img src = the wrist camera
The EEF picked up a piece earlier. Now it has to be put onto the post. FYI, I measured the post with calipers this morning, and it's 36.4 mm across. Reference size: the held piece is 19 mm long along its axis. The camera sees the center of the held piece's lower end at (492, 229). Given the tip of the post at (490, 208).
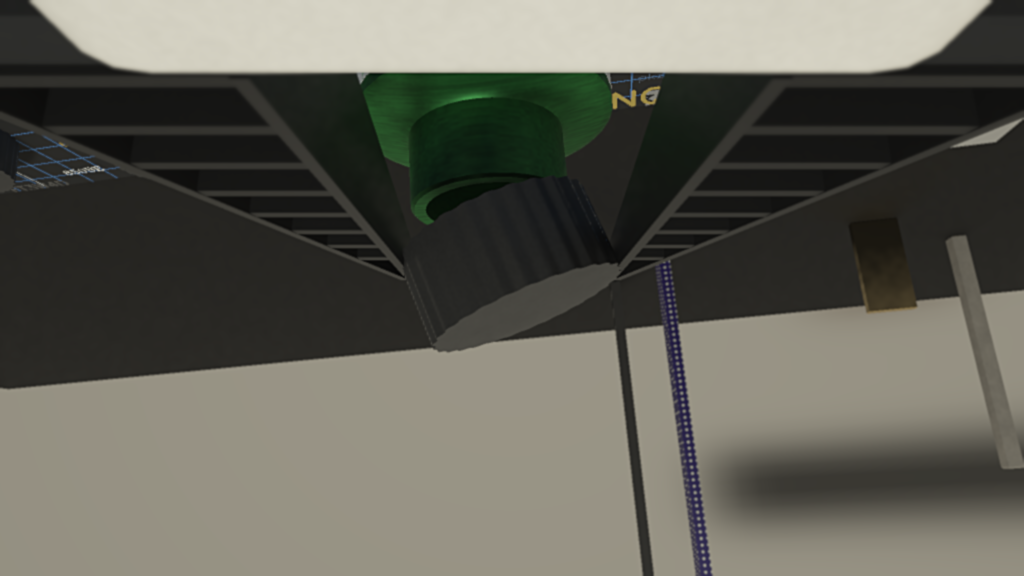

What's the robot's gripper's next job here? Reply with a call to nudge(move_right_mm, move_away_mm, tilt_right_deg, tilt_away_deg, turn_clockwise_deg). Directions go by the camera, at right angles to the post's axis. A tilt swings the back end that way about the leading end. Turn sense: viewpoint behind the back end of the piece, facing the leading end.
nudge(-0.2, 10.6, -19, 0, 0)

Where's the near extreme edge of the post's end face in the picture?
(488, 177)

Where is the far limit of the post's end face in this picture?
(492, 233)

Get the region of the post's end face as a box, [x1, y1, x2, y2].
[414, 177, 565, 233]

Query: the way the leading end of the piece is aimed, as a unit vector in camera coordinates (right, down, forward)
[-0.39, -0.89, 0.23]

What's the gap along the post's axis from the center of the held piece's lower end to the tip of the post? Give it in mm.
9 mm

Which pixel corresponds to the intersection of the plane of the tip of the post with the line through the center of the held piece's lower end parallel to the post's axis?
(490, 190)

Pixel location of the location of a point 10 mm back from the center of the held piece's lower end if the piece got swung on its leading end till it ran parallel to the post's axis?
(496, 274)
